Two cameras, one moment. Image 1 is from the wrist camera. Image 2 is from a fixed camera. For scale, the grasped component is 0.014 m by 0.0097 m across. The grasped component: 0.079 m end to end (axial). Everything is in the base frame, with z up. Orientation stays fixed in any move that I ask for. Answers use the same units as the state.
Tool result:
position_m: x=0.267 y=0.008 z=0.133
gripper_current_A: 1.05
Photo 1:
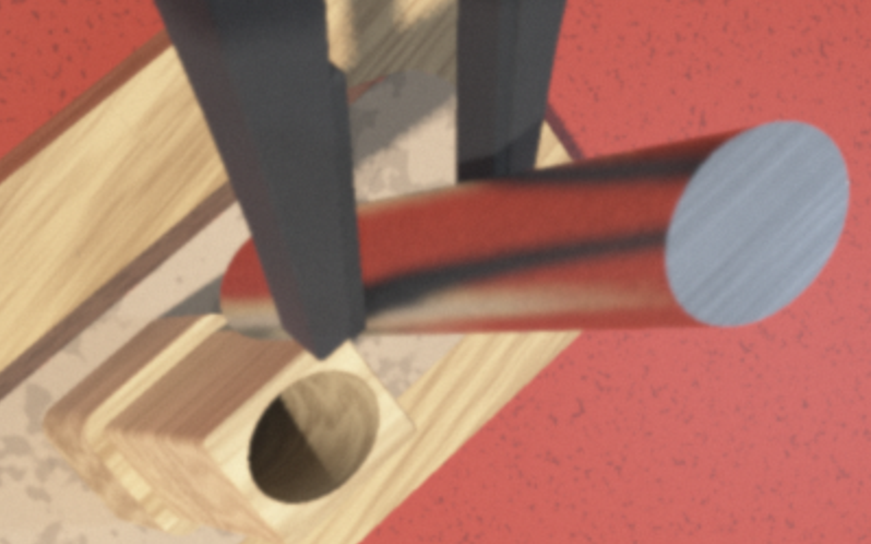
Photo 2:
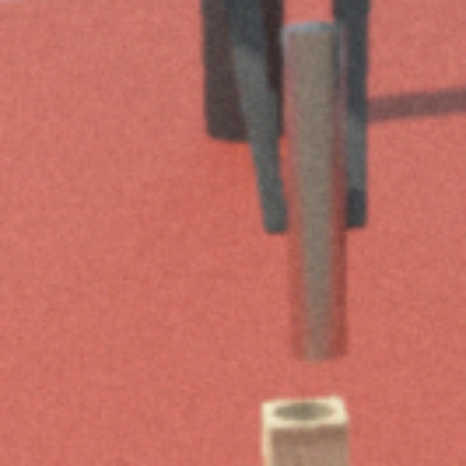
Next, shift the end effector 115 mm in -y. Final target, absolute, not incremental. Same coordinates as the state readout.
x=0.267 y=-0.107 z=0.133
